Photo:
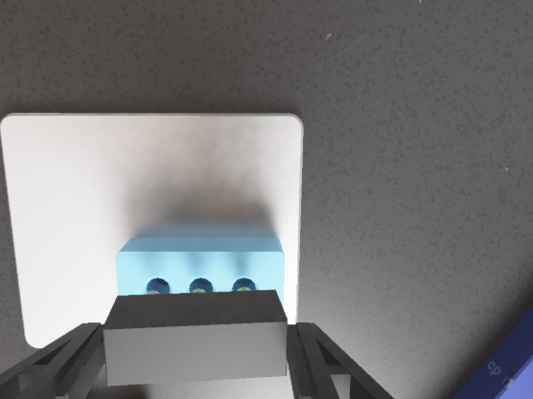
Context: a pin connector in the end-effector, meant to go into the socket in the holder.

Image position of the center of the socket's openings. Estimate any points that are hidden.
(200, 290)
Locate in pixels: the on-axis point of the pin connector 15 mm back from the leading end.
(198, 324)
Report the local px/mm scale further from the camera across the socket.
3.4
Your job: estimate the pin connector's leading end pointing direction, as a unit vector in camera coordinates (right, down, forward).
[-0.09, -0.23, 0.97]
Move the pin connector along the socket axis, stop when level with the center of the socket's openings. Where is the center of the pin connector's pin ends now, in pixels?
(200, 289)
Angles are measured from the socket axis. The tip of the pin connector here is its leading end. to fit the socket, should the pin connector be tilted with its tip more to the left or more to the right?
right
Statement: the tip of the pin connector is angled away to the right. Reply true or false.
false
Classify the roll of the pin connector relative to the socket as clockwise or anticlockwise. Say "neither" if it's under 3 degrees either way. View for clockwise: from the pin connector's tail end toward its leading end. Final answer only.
neither
